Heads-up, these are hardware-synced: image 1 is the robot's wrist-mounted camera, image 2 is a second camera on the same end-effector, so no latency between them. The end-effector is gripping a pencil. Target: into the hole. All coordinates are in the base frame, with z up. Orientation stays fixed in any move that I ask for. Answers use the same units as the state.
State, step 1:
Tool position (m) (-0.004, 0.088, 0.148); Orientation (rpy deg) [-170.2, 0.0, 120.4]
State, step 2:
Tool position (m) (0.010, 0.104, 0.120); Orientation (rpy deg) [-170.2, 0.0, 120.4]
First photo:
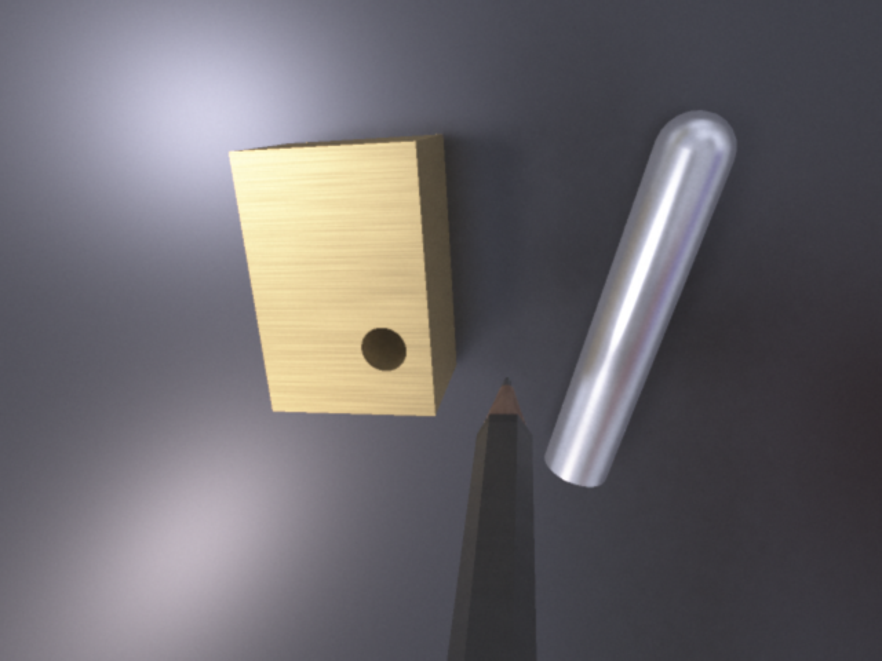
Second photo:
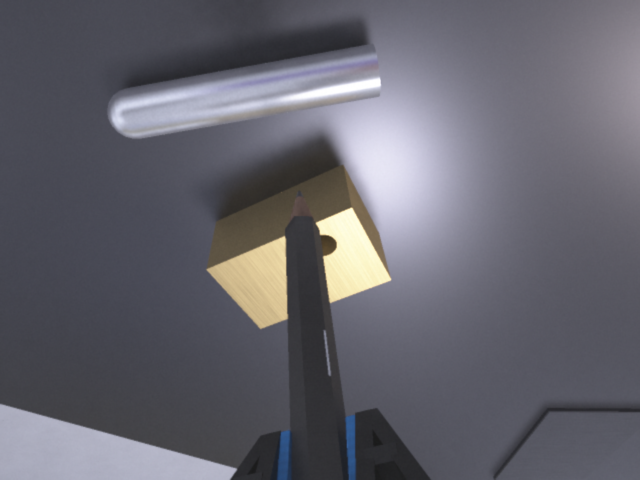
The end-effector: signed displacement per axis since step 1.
(0.014, 0.016, -0.028)
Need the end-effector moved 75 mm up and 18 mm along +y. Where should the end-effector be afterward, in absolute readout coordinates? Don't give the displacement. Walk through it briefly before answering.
Now at (0.010, 0.104, 0.120)
Move by (0.000, 0.018, 0.075)
x: 0.010 + 0.000 = 0.010
y: 0.104 + 0.018 = 0.122
z: 0.120 + 0.075 = 0.195
Answer: (0.010, 0.122, 0.195)
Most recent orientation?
[-170.2, 0.0, 120.4]
